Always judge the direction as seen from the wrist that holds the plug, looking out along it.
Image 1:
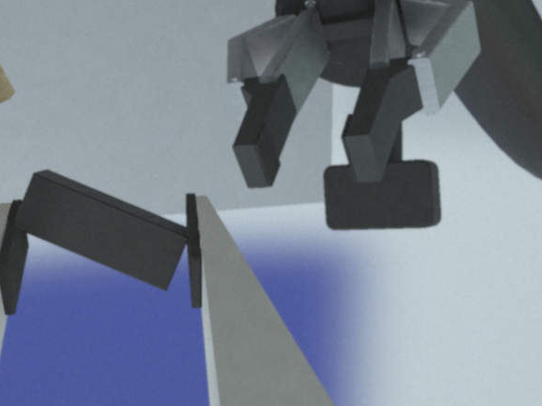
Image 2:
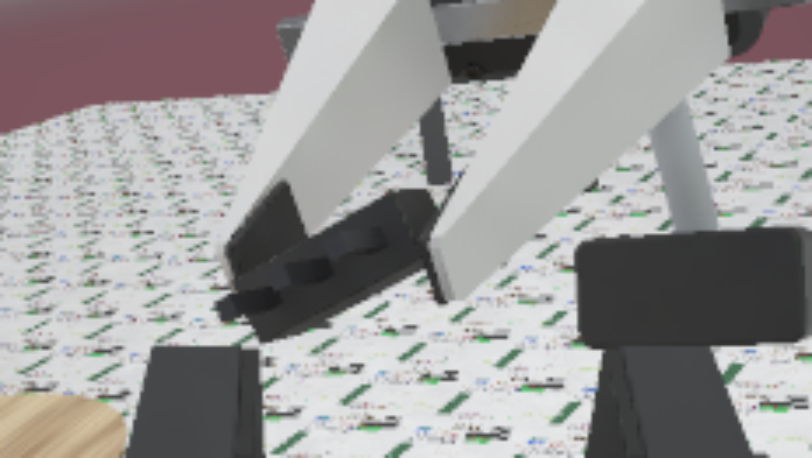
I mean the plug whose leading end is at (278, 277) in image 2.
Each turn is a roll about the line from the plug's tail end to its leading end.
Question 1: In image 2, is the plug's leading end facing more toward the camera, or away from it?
Toward
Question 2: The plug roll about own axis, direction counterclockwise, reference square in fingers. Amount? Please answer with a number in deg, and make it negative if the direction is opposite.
-24
